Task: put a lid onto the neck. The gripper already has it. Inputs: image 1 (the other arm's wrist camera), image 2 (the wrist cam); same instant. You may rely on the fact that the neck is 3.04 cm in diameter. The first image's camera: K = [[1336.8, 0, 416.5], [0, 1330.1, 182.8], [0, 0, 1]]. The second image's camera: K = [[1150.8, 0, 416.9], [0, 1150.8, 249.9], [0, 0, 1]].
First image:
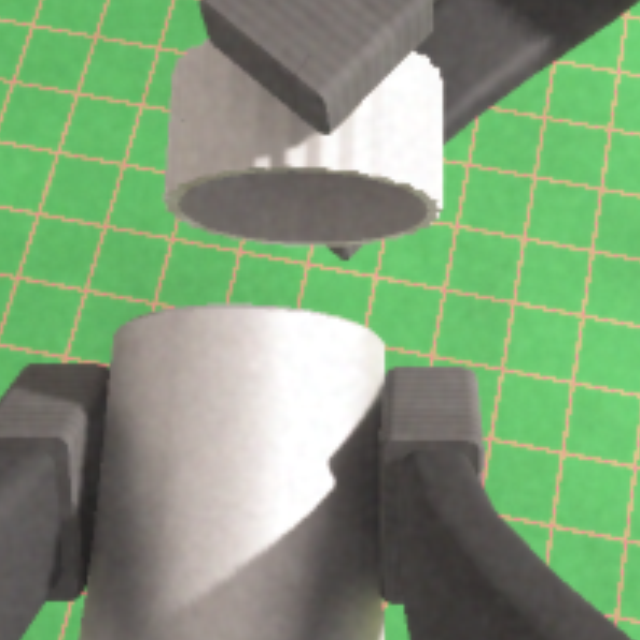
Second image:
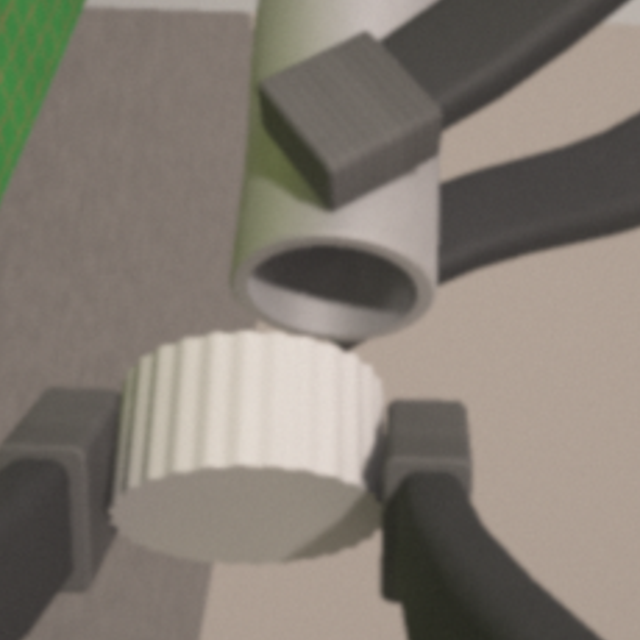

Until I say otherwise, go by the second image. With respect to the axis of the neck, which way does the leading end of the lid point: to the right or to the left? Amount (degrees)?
Left, 4 degrees
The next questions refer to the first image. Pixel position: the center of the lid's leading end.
x=303, y=210
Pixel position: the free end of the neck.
x=250, y=340
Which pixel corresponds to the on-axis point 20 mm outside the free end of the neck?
x=259, y=177
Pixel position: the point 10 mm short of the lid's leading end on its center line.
x=306, y=135
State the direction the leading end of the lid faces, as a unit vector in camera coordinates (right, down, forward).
[-0.01, 0.95, -0.31]
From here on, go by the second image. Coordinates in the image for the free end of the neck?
x=333, y=292
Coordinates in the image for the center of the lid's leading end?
x=254, y=394
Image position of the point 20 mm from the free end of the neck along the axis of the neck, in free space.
x=323, y=416
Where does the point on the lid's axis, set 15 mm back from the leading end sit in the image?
x=250, y=501
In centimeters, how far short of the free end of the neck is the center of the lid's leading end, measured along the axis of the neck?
1.93 cm
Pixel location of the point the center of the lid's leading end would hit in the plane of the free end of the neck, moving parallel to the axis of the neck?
x=268, y=273
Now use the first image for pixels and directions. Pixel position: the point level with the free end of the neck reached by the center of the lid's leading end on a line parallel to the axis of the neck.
x=297, y=360
